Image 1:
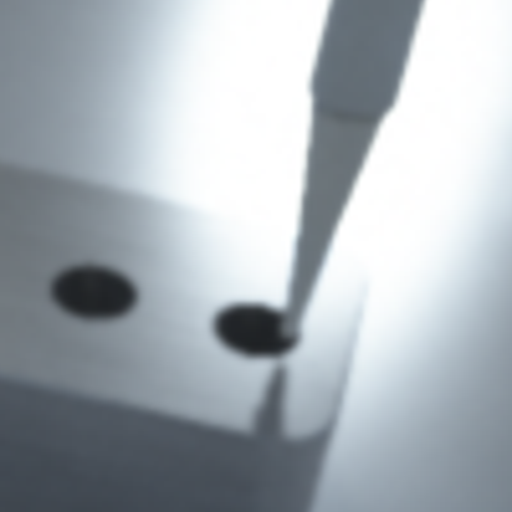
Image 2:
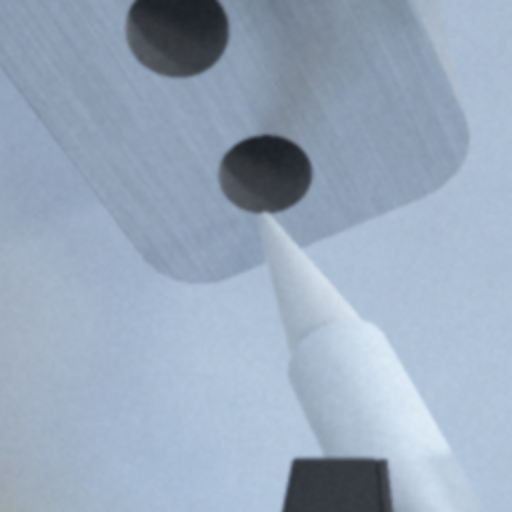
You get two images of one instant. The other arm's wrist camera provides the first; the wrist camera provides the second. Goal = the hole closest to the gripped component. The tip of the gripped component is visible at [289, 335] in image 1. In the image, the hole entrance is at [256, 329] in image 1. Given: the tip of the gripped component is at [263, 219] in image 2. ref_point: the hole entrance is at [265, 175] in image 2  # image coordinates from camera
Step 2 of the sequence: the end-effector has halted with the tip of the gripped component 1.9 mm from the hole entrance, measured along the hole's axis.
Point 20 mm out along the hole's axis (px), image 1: [292, 173]
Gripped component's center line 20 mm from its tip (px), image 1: [336, 153]
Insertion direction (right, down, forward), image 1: [-0.04, 0.67, 0.74]
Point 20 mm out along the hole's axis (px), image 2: [270, 306]
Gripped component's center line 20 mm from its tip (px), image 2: [320, 327]
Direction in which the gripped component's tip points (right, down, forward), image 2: [-0.24, -0.66, 0.71]
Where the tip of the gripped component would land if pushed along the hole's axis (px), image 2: [263, 207]
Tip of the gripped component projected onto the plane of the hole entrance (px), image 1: [285, 348]

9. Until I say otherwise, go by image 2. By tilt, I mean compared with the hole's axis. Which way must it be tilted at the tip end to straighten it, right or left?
right

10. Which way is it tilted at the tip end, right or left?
left

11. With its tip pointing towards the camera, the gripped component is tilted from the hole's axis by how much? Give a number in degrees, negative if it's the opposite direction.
-6

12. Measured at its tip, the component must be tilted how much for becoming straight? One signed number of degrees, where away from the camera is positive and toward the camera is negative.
-6°

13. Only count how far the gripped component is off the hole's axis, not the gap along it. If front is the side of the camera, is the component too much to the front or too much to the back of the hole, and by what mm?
Too much to the back, 4.0 mm.
